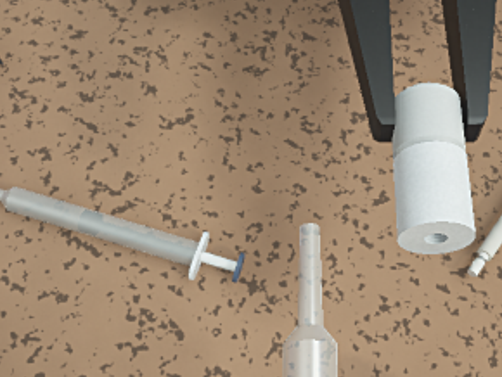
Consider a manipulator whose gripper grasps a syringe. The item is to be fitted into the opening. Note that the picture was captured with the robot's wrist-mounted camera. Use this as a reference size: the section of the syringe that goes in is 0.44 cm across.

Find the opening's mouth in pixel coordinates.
(436,238)
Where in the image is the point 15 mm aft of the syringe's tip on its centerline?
(310,308)
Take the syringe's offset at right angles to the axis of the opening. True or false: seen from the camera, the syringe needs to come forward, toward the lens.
False
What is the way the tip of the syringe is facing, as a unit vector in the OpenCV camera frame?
[0.01, -0.96, 0.28]
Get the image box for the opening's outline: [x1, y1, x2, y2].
[424, 233, 448, 243]
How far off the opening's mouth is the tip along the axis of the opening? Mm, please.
6.6 mm
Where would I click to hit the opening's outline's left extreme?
(424,239)
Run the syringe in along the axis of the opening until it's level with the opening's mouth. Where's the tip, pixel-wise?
(310,194)
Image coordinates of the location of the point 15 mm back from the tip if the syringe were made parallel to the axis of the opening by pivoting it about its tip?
(308,304)
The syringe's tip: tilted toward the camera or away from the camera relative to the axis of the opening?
toward
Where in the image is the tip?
(309,226)
